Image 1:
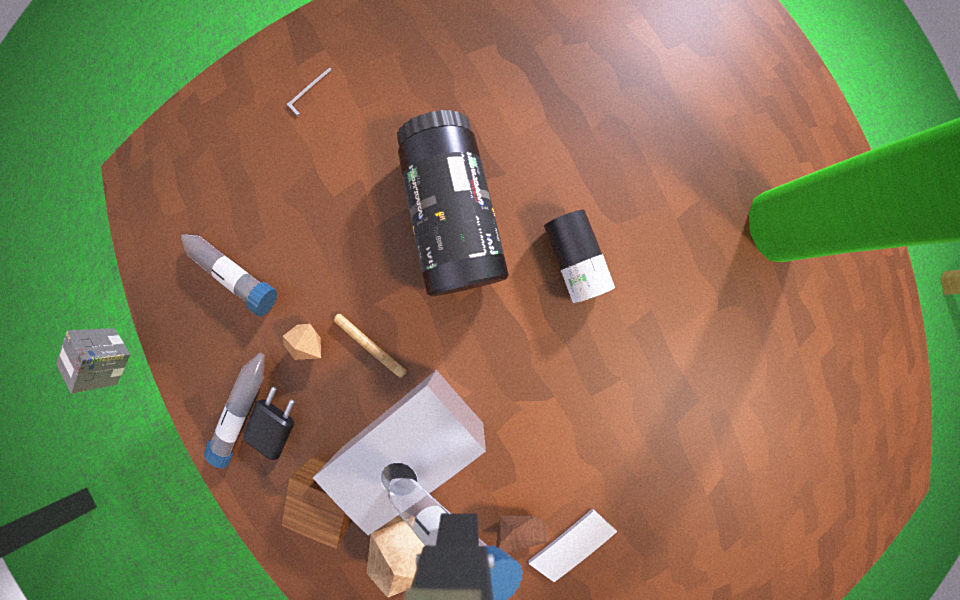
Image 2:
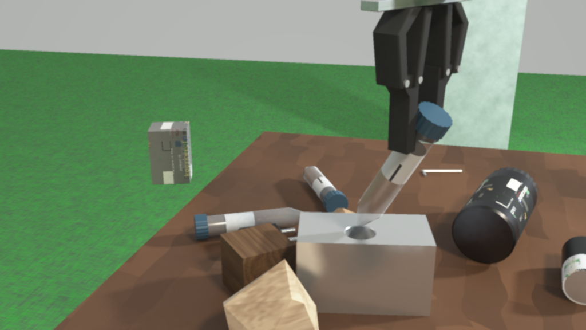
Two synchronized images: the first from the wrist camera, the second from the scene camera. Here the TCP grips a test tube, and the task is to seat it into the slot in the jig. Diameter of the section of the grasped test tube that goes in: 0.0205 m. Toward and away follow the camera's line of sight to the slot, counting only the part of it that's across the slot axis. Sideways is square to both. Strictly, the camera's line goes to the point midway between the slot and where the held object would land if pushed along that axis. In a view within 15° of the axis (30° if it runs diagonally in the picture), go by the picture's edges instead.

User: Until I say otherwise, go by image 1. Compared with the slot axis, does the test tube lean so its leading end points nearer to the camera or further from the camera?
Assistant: further
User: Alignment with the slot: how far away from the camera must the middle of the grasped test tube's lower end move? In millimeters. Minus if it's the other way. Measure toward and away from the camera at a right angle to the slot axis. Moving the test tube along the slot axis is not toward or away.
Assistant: 0
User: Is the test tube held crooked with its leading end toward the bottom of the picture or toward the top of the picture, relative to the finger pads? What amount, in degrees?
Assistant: down, 0.8°
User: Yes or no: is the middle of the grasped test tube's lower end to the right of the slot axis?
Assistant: no
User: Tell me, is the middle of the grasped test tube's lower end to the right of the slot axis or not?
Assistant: no
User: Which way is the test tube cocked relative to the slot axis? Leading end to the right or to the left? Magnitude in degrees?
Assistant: left, 26.9°
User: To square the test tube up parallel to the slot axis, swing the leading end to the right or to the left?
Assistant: right
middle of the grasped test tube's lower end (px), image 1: (394, 482)
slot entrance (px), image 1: (398, 479)
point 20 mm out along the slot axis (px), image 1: (392, 493)
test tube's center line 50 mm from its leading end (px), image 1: (426, 517)
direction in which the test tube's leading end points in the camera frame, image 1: [-0.52, 0.03, 0.85]
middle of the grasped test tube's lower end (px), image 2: (359, 224)
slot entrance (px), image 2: (360, 232)
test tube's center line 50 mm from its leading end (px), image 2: (389, 180)
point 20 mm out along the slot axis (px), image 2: (361, 209)
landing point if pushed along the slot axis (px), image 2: (359, 231)
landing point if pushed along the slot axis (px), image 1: (396, 478)
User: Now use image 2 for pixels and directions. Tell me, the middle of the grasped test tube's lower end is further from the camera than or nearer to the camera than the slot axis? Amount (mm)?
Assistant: further, 2 mm
